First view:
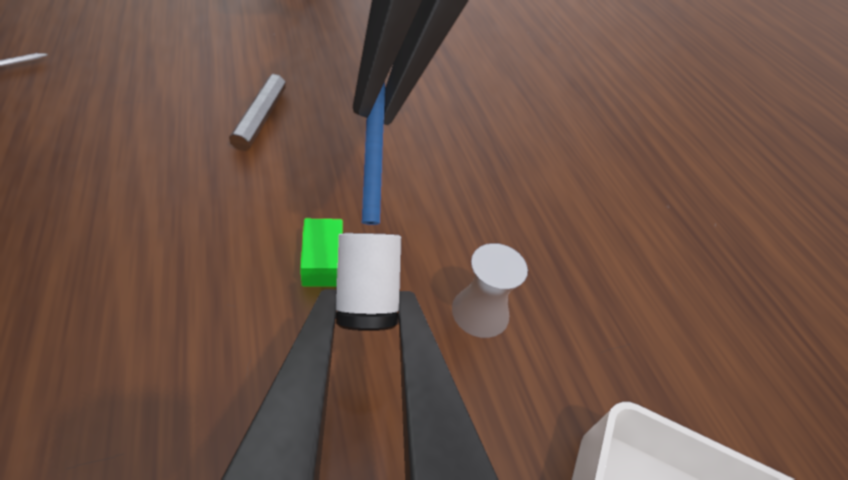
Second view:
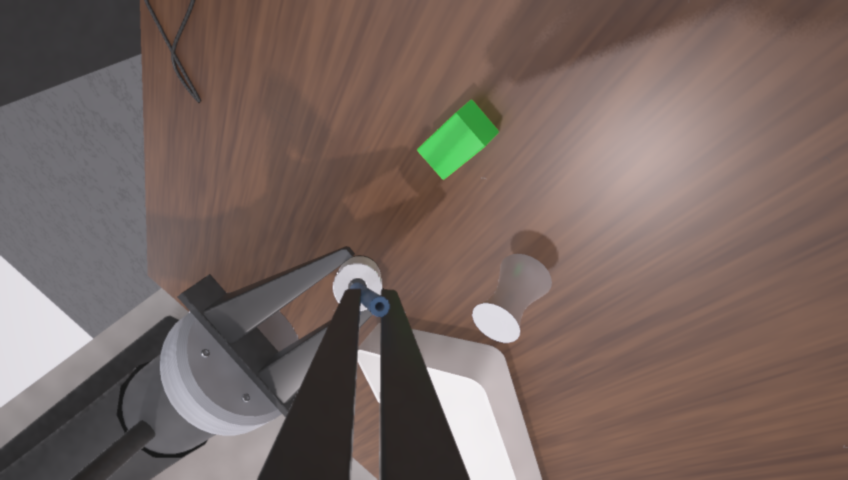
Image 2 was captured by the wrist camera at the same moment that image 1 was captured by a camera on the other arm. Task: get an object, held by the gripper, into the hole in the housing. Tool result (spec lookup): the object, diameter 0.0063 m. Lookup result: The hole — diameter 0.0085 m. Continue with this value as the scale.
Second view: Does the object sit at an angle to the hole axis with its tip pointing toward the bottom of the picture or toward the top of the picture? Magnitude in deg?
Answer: Down, 5.8°
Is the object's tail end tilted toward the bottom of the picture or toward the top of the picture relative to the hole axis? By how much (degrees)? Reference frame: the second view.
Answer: Up, 5.8°
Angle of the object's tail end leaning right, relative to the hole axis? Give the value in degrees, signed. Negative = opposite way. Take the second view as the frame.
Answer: 8.3
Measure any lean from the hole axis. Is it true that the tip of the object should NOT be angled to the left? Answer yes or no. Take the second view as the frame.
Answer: yes
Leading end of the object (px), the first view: (370, 222)
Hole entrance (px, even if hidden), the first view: (369, 235)
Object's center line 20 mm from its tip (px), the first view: (373, 168)
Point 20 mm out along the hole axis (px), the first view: (371, 178)
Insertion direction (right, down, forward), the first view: [-0.03, 1.00, -0.02]
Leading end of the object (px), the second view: (357, 289)
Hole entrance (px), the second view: (357, 287)
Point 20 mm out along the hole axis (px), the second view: (355, 296)
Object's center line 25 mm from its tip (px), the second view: (364, 295)
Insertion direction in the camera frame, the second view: [-0.10, -0.09, 0.99]
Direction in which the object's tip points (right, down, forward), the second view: [-0.24, 0.01, 0.97]
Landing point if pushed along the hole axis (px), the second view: (357, 287)
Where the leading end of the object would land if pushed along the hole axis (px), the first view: (370, 235)
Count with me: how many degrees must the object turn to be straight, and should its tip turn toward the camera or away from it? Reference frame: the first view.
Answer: 10.1 degrees, away from the camera.
